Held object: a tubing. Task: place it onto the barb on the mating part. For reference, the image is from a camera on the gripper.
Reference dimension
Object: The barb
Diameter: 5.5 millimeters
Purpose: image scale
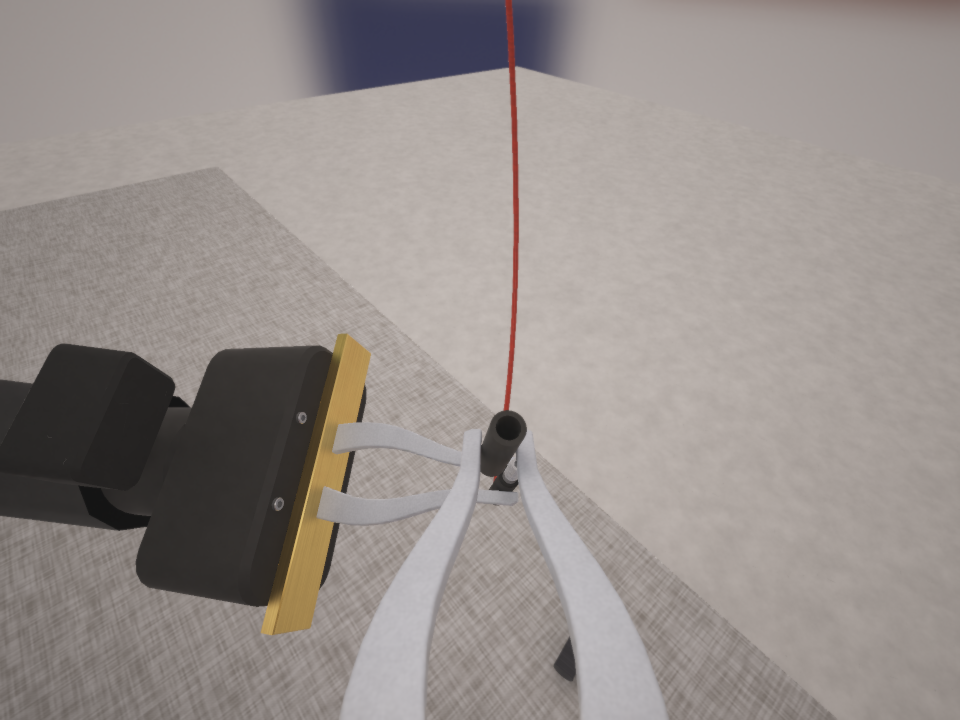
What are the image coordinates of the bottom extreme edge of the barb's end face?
[518, 470]
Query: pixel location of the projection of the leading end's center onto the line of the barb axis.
[525, 454]
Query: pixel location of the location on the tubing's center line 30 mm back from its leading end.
[507, 429]
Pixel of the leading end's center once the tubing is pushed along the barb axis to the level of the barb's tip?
[487, 471]
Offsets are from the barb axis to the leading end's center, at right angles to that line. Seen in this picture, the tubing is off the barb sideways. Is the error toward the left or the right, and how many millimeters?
Toward the left, 10.1 mm
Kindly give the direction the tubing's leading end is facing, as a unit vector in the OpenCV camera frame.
[-0.11, 0.46, 0.88]
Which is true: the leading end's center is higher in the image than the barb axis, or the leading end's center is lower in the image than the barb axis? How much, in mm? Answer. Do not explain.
lower, 2.5 mm
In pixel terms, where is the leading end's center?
[491, 462]
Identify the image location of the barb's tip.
[518, 464]
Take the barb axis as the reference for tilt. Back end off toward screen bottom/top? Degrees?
Toward screen top, 2°
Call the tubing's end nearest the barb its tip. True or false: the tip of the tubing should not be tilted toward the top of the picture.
False
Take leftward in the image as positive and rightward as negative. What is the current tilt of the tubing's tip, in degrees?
2°
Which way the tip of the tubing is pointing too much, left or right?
It points too much to the left.
